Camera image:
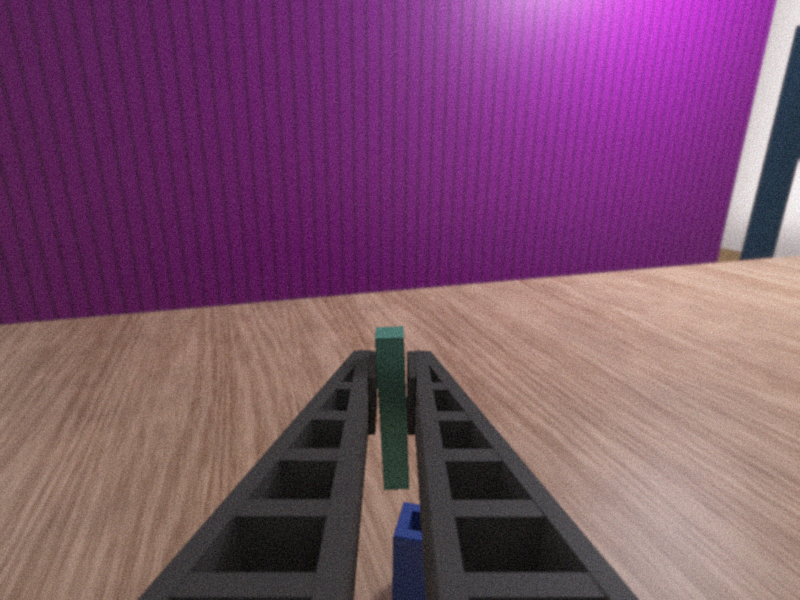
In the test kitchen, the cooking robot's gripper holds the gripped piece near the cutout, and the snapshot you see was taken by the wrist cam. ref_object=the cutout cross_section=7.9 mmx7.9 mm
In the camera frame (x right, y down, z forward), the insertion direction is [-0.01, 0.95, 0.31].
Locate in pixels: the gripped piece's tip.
(396, 480)

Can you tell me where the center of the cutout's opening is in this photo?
(422, 521)

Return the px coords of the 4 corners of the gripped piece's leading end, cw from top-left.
(384, 472), (408, 471), (409, 489), (383, 490)

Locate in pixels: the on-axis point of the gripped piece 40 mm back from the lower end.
(390, 354)

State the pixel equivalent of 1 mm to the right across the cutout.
3.2

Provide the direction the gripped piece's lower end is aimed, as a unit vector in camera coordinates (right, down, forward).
[0.04, 0.94, 0.33]

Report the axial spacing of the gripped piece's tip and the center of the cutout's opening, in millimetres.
19.8 mm

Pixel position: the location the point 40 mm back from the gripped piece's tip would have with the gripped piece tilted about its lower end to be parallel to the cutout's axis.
(398, 353)

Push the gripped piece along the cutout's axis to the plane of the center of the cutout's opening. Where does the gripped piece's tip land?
(395, 535)

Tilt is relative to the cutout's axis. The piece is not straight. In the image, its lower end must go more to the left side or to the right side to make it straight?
left

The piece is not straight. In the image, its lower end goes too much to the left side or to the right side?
right

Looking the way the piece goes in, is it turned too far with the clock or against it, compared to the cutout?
Against it

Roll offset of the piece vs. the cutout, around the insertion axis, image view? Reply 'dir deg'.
ccw 13

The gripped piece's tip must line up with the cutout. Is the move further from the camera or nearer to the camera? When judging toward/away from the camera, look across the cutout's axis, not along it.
Further

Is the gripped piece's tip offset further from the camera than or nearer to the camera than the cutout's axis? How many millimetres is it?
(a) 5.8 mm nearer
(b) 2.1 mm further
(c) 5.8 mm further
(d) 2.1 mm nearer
a

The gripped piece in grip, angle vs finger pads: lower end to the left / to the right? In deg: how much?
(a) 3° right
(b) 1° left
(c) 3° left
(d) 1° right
a

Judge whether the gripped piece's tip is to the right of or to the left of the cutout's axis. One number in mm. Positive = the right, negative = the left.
-7.9

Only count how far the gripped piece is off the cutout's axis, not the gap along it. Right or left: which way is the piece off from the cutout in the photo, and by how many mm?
Left, 7.9 mm
